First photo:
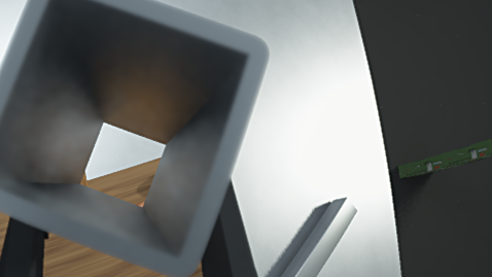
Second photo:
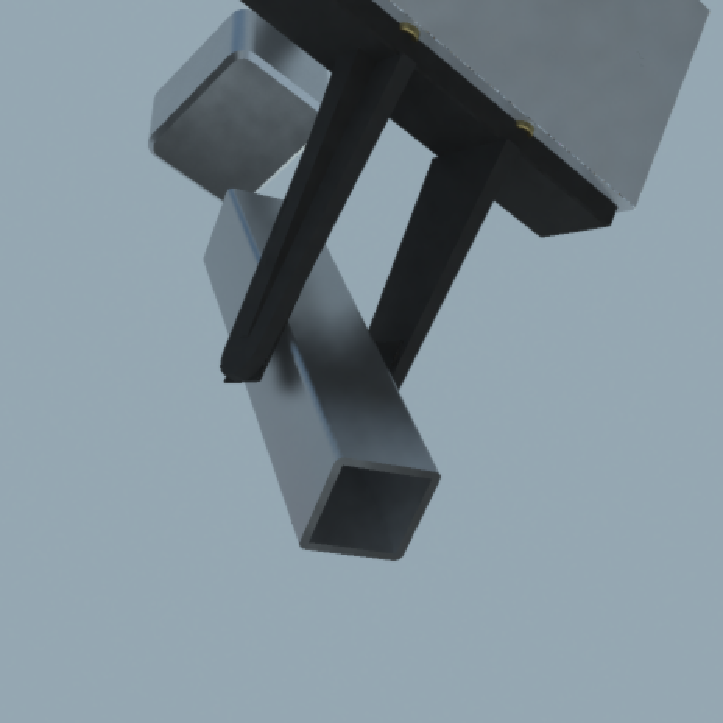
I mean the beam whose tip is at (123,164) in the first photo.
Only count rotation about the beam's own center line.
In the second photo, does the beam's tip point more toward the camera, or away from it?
toward

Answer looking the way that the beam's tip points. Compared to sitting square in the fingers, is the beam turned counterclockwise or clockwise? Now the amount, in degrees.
20.9° clockwise
